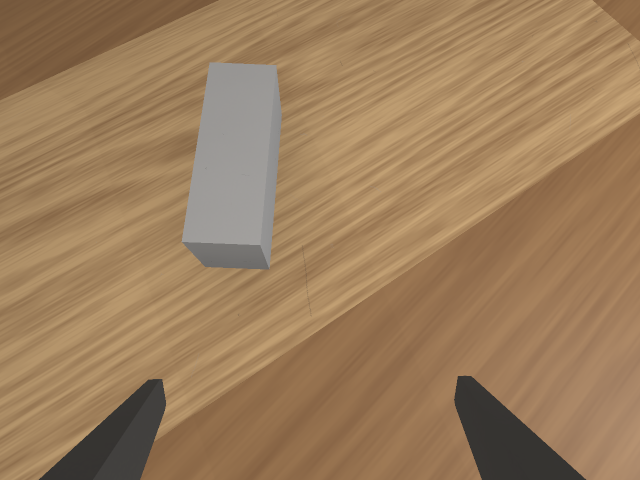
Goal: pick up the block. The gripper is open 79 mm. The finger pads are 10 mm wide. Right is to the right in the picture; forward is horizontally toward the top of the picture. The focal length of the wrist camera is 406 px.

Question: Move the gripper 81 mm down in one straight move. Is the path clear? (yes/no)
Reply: no
